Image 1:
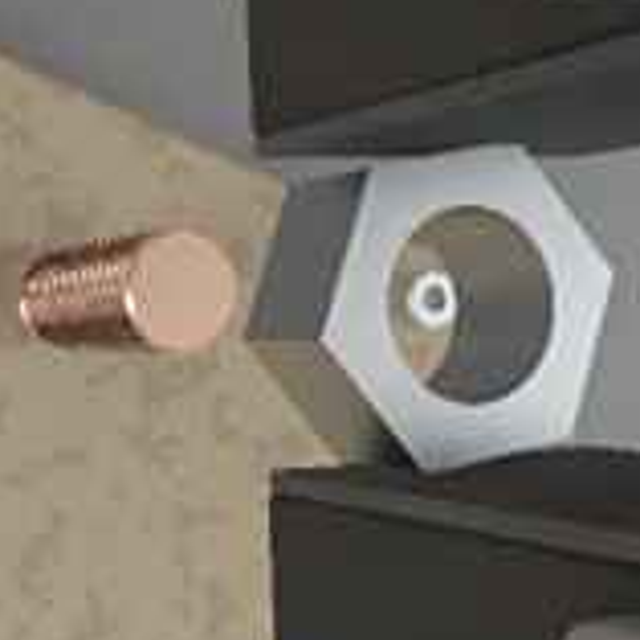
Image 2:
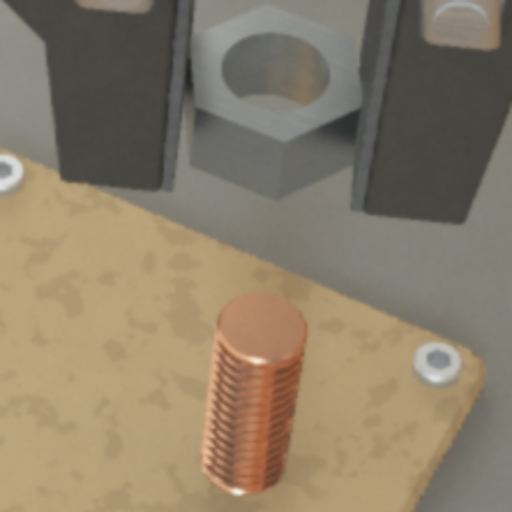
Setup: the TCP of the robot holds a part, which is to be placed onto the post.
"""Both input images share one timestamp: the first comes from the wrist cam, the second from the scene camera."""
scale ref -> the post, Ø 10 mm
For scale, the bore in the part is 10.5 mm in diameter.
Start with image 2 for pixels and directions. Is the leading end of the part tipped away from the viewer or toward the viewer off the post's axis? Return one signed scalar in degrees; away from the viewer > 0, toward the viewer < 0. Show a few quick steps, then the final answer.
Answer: Leading end at [267, 132]
10 mm back along its center line: [277, 60]
If it were straight, that would be at [277, 60]
The difference has a component of 0.0 px toward the viewer
At about 7.42 px/mm, that's 0.0 / 7.42 = 0.0 mm
Its tail end leans asin(0.0 / 10) = 0° that way
Answer: 0
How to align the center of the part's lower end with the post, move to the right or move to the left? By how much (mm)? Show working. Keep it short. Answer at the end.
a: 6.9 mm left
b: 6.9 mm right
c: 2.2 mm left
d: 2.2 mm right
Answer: Leading end at [267, 132], post at [262, 326]
Gap along the axis ≈ 27.8 mm
Pushed straight on, it lands at [243, 313]
Its miss has a component of 20.5 px to the left
Scale that way ≈ 9.44 px/mm
Offset = 20.5 / 9.44 = 2.2 mm
Answer: d
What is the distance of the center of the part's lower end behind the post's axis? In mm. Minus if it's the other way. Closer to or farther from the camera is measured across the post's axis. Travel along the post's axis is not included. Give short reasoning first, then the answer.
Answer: Image 2: leading end at [267, 132], post at [262, 326]
Image 1: leading end at [378, 308], post at [183, 289]
Let g be the gap along the axis, d the offset away from image 2's camera, and s the offset to the right in image 2
s ≈ -2.2 mm
In image 2 it looks 18.8 mm out along the axis: 0.64 g + 0.77 d = 18.8
In image 1 it looks 11.1 mm out along the axis: 0.45 g - 0.89 d + 0.07 s = 11.1
Solving: g = 27.7 mm, d = 1.4 mm
Answer: 1.4
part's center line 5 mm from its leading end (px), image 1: [431, 306]
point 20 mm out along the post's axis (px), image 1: [325, 277]
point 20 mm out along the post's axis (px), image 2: [280, 199]
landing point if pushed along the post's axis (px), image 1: [167, 317]
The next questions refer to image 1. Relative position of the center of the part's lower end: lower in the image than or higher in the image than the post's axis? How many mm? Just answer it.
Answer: lower, 2.1 mm
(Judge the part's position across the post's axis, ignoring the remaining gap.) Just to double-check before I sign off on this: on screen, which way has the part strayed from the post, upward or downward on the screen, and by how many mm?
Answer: Downward, 2.1 mm
